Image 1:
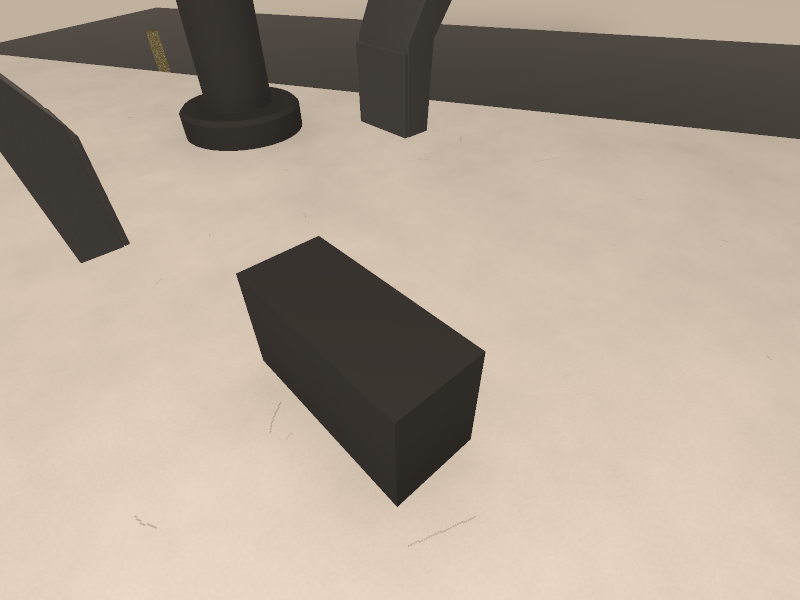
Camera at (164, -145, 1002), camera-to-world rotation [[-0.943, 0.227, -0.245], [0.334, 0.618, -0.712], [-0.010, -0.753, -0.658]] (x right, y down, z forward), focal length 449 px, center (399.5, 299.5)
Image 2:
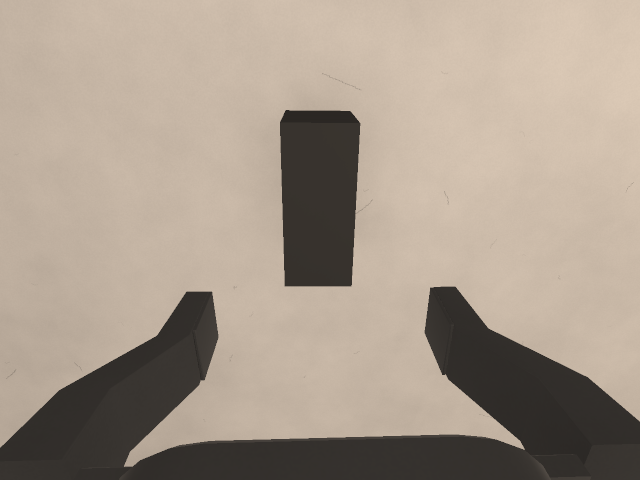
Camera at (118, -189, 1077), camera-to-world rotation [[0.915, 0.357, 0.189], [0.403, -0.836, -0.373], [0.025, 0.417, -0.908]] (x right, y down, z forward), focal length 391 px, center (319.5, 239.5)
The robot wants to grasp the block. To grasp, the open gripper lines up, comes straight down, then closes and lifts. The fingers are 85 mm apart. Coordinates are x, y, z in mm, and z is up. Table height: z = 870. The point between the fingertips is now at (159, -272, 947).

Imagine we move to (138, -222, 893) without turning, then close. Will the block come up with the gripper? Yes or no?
Yes
